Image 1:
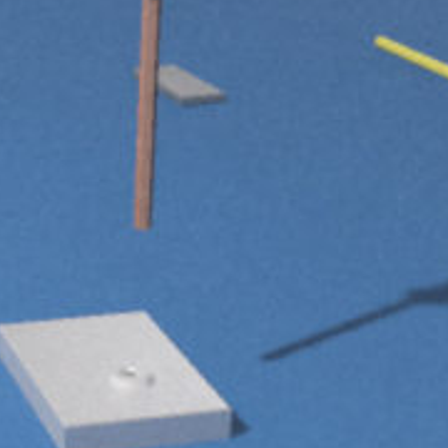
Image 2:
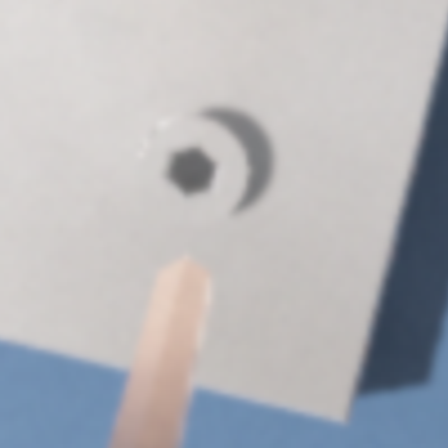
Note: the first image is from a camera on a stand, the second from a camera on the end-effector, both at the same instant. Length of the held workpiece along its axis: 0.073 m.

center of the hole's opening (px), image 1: [130, 372]
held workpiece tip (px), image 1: [142, 227]
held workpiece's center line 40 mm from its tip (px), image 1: [150, 46]
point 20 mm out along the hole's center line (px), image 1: [134, 291]
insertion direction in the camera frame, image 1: [0.01, 0.91, 0.42]
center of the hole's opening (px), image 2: [192, 172]
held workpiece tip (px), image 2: [185, 285]
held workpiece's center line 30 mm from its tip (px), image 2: [151, 423]
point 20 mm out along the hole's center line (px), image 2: [182, 228]
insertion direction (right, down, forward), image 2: [-0.01, -0.08, 1.00]
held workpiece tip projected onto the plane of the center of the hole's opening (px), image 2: [202, 177]
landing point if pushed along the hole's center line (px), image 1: [134, 372]

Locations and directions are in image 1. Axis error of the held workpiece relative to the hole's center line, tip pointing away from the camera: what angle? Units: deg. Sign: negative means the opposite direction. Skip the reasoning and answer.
1

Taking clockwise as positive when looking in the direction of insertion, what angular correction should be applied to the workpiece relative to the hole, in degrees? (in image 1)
13°

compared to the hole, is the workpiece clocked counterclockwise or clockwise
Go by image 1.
counterclockwise
